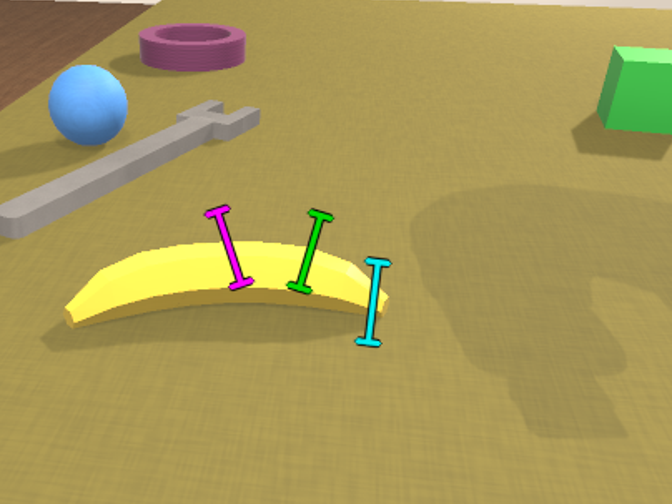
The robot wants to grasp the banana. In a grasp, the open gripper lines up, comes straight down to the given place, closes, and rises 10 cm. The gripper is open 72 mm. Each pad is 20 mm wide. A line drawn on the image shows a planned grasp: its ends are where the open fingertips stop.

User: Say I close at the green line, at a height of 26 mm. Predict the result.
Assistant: The fingers miss it, and close on air.
